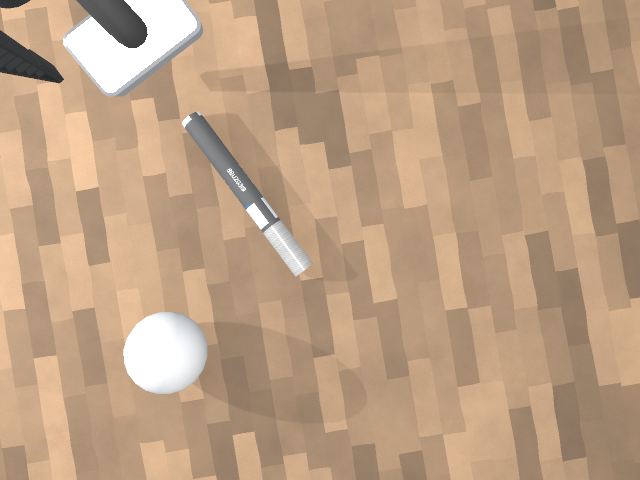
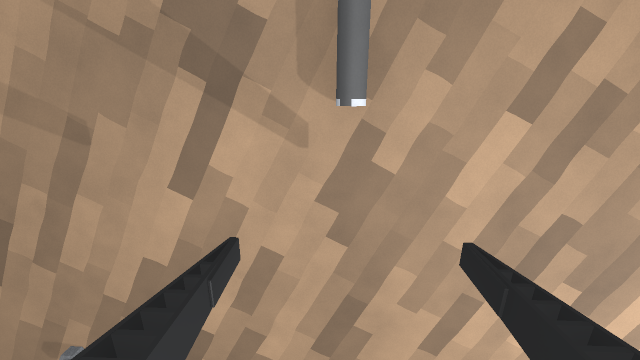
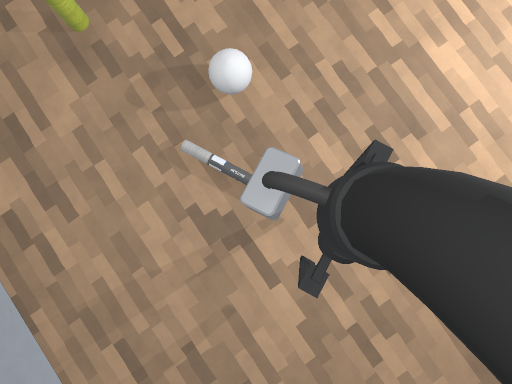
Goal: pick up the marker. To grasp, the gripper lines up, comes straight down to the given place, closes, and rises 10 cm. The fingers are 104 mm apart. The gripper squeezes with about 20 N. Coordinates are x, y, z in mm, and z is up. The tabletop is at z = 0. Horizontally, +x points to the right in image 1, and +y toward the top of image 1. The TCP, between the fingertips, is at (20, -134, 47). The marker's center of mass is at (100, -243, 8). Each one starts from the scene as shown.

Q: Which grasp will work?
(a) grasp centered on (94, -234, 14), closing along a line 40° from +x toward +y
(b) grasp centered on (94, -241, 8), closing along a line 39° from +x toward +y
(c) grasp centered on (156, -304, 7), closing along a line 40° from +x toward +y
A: (b)

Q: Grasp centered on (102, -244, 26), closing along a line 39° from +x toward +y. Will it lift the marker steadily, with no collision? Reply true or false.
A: false

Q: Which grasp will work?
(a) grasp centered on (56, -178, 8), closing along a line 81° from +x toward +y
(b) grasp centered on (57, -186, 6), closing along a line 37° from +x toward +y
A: (b)

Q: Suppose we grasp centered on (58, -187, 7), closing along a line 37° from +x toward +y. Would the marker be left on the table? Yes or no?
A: No

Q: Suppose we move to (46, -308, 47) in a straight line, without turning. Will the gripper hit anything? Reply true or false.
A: false

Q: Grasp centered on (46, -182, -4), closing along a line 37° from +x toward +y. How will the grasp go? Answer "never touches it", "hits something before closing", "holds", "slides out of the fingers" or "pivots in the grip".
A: hits something before closing

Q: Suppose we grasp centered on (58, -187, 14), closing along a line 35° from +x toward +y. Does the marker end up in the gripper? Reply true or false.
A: false

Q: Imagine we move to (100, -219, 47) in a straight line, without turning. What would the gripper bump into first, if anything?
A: Nothing

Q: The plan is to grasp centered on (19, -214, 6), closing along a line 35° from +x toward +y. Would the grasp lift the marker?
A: No.

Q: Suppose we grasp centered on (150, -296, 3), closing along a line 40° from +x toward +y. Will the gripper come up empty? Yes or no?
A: No

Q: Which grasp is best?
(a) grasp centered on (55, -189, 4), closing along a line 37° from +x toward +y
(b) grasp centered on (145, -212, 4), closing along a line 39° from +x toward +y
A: (a)
